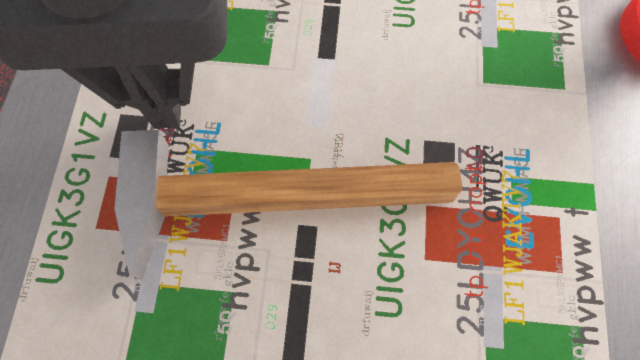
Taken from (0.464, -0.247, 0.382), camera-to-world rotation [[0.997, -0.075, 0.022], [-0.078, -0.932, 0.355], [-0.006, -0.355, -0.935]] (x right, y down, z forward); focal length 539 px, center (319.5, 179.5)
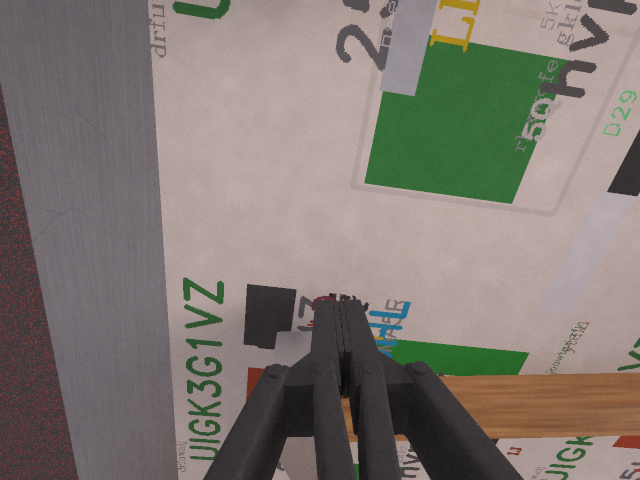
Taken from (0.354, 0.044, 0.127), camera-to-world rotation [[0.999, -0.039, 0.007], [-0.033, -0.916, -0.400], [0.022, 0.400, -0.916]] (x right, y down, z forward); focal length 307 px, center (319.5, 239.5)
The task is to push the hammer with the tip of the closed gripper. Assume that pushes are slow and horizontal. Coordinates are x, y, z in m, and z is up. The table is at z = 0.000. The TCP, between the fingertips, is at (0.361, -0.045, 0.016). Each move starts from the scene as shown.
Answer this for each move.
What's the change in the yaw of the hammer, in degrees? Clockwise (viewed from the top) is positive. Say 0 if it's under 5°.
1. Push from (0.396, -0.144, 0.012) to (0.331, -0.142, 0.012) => 30
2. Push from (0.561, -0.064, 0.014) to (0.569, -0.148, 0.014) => 15
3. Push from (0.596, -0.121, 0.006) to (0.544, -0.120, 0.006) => 0
